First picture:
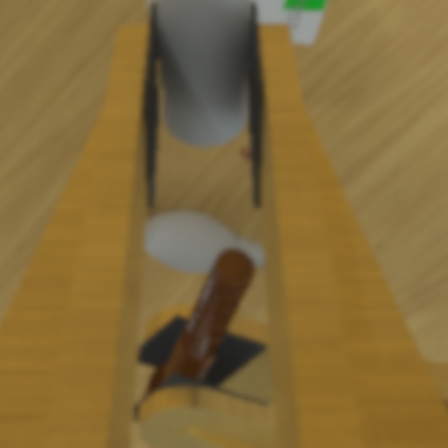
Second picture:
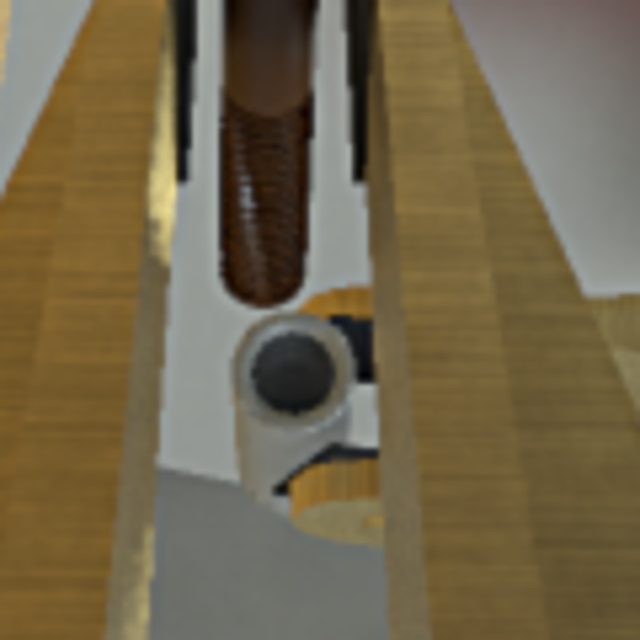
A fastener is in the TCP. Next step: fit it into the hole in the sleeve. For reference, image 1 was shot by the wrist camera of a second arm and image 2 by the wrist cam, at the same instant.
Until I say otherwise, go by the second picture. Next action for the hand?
Swing the fastener's back end 15° nearer to the camera, pivoting on its tip. Shift the fastener 3 mm to the right and 5 mm further from the camera. Then push it straight in.
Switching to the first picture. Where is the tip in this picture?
[236, 265]
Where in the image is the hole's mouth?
[204, 114]
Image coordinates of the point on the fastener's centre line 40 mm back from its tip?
[184, 371]
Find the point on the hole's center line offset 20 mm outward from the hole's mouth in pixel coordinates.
[205, 190]
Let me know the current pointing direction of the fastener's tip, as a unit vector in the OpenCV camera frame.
[0.25, -0.72, -0.64]
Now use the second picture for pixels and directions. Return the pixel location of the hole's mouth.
[293, 370]
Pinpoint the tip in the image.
[263, 273]
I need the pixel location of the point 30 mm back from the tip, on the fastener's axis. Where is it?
[268, 61]
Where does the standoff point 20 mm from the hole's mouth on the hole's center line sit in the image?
[294, 311]
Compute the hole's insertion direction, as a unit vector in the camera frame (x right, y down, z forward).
[0.03, 0.53, 0.85]
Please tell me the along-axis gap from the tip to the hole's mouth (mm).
47 mm
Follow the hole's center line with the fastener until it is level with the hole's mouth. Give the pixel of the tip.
[265, 420]
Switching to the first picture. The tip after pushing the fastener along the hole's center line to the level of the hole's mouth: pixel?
[239, 99]
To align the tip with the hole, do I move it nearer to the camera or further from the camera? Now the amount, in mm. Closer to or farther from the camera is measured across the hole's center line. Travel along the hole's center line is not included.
nearer, 3 mm
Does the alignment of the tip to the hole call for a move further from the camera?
no
